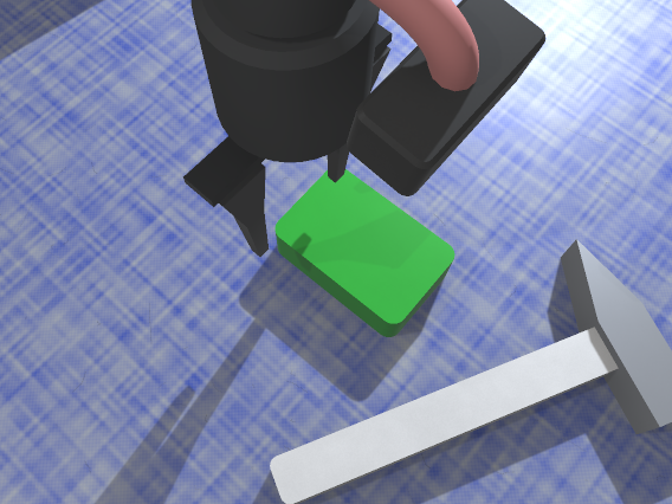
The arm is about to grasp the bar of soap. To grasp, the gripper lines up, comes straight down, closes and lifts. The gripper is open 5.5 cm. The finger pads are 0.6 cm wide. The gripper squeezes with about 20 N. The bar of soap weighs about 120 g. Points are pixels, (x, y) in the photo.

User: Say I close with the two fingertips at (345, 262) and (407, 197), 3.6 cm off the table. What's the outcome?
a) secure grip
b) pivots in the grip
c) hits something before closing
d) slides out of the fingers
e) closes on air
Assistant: e
